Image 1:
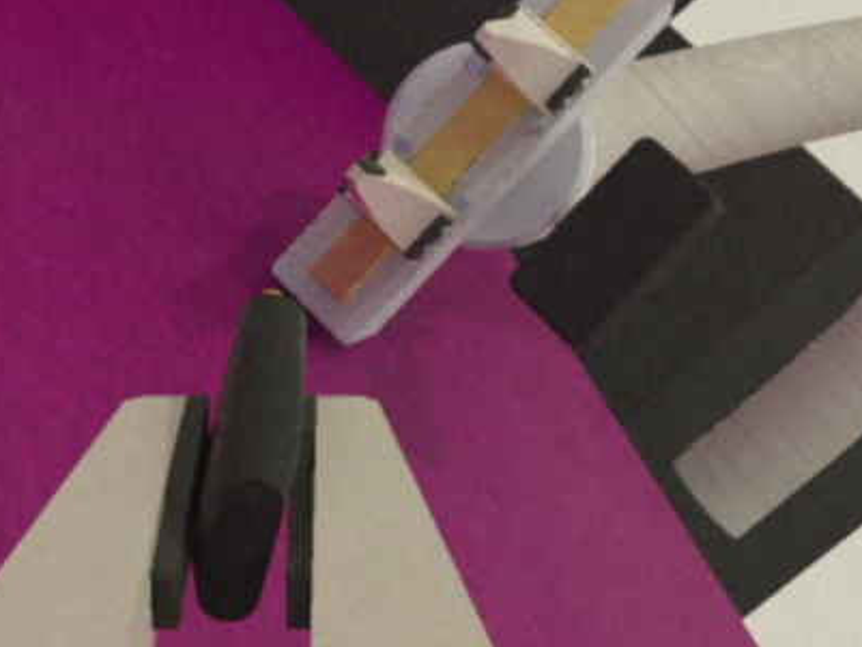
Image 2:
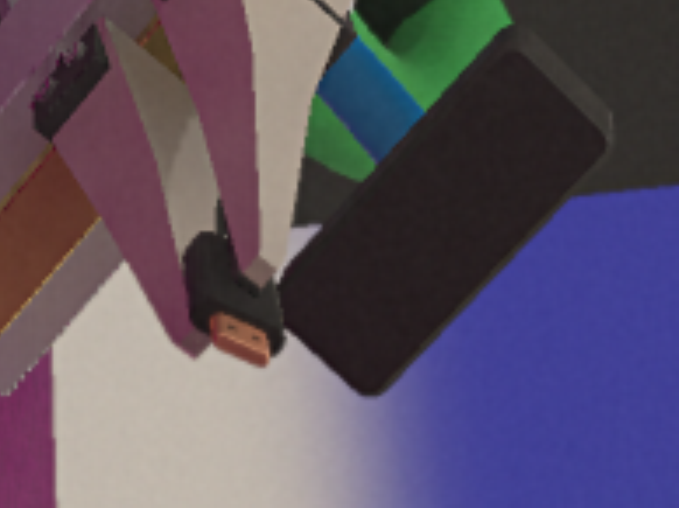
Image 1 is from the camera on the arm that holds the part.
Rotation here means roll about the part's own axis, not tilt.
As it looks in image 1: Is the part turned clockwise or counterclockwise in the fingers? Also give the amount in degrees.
14° clockwise

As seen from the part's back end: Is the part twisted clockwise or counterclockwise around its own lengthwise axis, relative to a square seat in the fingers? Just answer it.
Clockwise

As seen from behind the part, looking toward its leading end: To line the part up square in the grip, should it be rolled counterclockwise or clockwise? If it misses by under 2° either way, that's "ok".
Counterclockwise

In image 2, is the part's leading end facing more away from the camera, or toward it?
Toward
